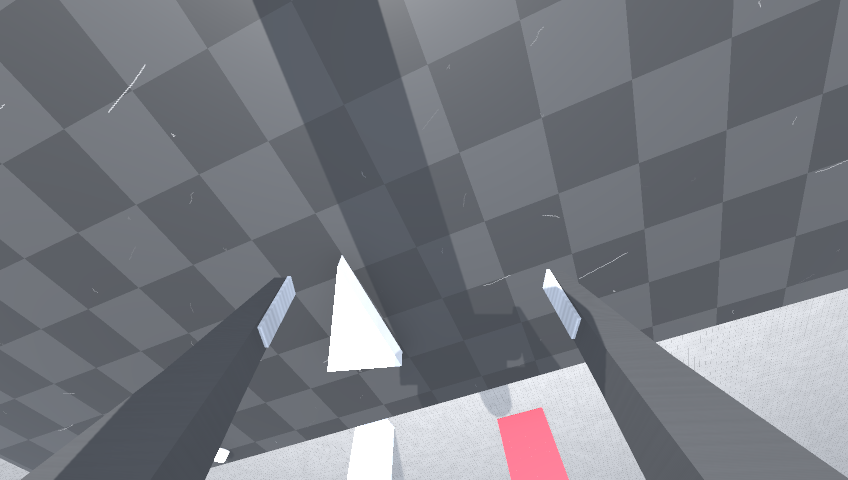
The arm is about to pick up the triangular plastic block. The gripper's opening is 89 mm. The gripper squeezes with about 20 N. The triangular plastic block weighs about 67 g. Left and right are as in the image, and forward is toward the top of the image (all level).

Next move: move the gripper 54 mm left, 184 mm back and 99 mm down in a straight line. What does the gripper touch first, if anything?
Nothing
